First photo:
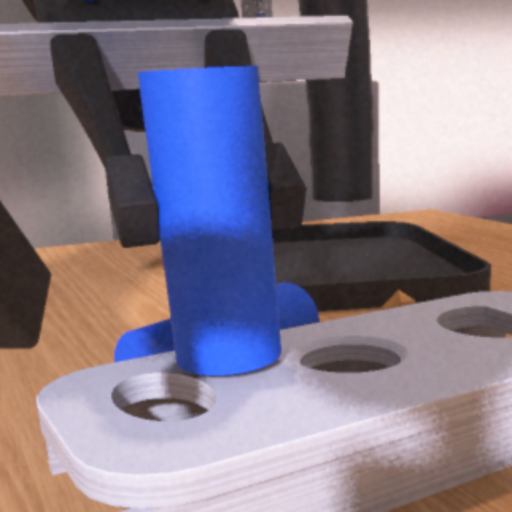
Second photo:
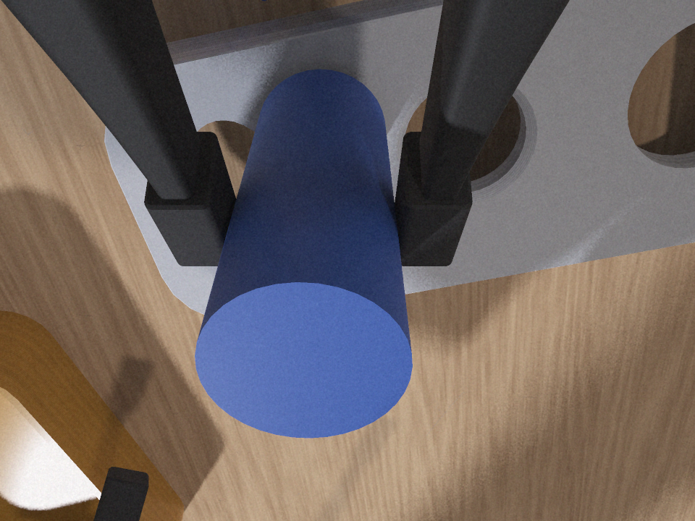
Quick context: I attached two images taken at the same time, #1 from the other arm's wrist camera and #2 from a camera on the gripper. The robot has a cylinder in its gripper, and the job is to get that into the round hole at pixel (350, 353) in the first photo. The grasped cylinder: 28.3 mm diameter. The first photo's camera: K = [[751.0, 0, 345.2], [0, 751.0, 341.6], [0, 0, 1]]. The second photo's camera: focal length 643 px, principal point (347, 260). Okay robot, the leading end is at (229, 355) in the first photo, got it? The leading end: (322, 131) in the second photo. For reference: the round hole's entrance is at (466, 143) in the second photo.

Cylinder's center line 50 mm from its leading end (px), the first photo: (209, 167)
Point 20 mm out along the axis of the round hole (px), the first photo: (349, 283)
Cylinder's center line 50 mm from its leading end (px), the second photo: (312, 264)
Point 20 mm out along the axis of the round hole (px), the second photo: (485, 184)
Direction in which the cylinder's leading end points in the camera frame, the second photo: [0.00, -0.59, 0.81]
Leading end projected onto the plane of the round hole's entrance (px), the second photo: (321, 126)
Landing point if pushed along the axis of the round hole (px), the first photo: (230, 364)
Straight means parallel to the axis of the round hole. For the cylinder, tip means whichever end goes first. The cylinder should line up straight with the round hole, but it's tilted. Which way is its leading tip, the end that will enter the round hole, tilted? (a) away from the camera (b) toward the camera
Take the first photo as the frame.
a
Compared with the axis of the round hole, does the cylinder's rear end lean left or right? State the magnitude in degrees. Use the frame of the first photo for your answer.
Left, 2.0 degrees
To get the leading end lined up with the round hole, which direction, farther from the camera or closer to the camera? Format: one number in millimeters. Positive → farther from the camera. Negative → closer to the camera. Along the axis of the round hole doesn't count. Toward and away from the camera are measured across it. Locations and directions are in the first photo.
+5.4
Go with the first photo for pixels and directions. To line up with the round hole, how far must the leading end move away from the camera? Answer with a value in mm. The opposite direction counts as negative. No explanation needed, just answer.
+5.4
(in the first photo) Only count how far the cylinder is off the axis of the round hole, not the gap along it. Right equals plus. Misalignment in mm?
-33.3 mm
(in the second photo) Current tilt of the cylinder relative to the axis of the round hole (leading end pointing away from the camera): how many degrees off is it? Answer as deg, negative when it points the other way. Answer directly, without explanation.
-0.2
